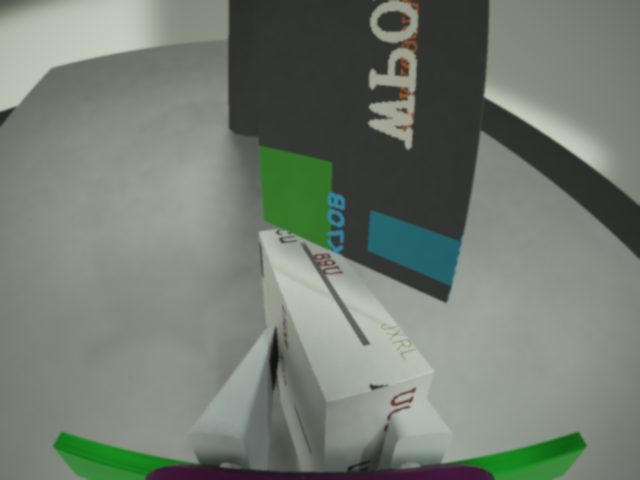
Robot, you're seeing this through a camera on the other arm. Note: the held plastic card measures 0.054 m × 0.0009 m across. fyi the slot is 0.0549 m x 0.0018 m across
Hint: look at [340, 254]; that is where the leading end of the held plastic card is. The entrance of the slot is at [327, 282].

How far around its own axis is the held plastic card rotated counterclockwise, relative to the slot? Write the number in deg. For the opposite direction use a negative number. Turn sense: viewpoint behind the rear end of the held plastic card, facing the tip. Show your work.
Across its tip, its midline runs from [268, 222] to [441, 300]
Matched to the slot, that would run from [310, 211] to [391, 327]
So it's rolled about 30° counterclockwise
So: 30
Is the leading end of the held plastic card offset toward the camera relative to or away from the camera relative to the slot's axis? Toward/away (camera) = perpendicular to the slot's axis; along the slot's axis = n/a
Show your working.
Tip at [340, 254], slot at [327, 282]
Gap along the axis ≈ 14.2 mm
Pushed straight in, it lands at [338, 306]
Its miss has a component of 23.3 px toward the camera
Scale that way ≈ 2.07 px/mm
Offset = 23.3 / 2.07 = 11.3 mm
So: Toward
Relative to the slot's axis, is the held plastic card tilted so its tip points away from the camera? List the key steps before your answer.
If it were straight, the held plastic card would be seen about 63° from end-on
It's seen about 59° from end-on
Its rear end leans 63 - 59 = 4° toward the camera, so its tip points away from the camera
So: Yes
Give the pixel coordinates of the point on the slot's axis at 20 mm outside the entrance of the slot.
[328, 213]
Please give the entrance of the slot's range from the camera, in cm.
9.6 cm
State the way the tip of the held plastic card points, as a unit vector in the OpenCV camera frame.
[0.00, 0.88, 0.48]
